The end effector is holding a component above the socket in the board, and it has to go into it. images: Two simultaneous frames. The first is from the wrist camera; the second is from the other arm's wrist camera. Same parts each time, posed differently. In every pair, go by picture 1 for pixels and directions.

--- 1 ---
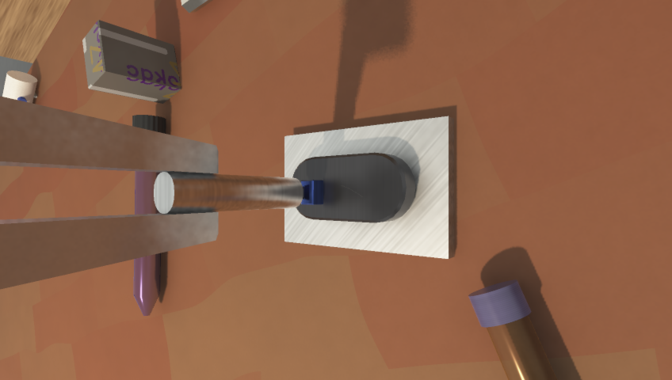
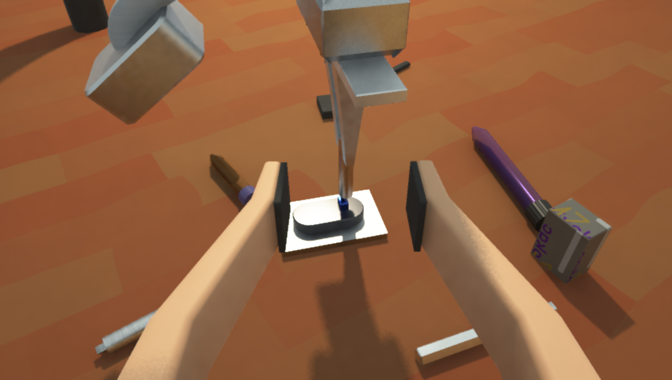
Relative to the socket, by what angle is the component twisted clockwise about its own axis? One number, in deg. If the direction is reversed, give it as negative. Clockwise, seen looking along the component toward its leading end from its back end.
0
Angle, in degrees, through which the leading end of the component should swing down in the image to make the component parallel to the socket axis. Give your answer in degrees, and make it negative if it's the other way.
0
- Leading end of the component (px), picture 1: [302, 192]
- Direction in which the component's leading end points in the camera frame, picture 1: [0.59, 0.01, 0.80]
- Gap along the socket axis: 0 mm

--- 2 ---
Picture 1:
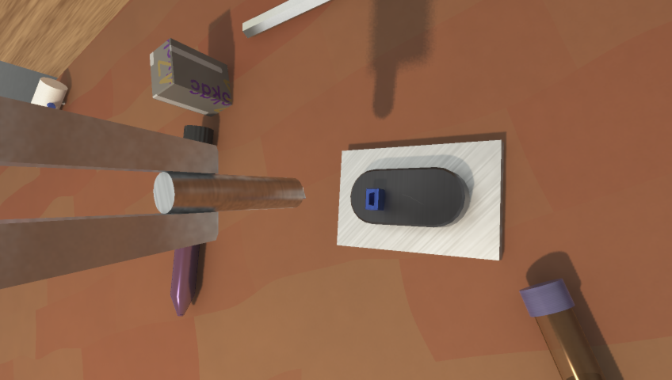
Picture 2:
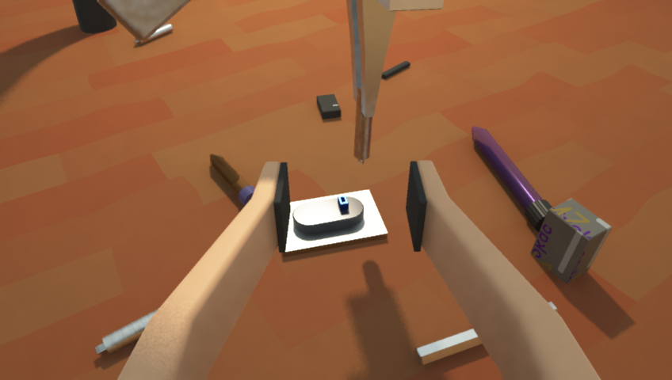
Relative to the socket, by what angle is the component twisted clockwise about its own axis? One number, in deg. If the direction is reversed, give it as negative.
-20
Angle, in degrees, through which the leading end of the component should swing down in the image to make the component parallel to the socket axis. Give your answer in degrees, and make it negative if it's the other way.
6
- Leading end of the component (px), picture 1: [302, 192]
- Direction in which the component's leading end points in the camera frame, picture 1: [0.59, 0.01, 0.80]
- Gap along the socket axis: 28 mm

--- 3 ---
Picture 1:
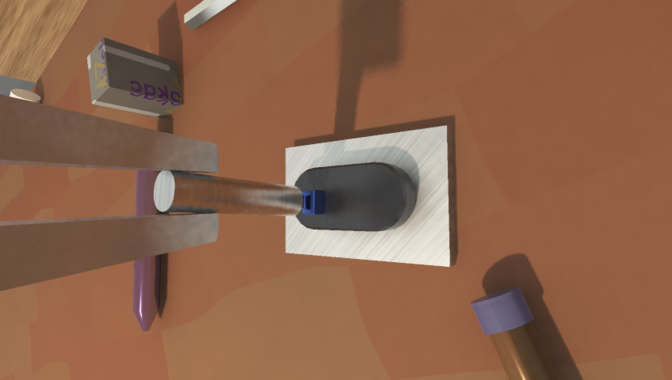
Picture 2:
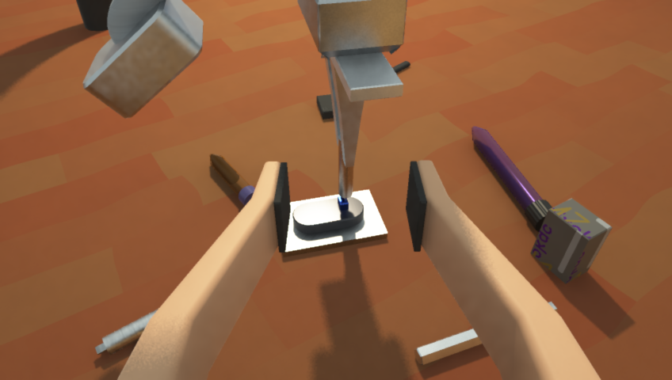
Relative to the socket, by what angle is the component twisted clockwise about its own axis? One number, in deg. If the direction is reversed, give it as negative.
2
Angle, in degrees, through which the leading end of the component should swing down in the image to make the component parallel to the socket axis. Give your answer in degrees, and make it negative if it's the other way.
-2
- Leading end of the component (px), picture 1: [301, 201]
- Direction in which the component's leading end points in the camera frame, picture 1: [0.59, 0.08, 0.80]
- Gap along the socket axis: 1 mm
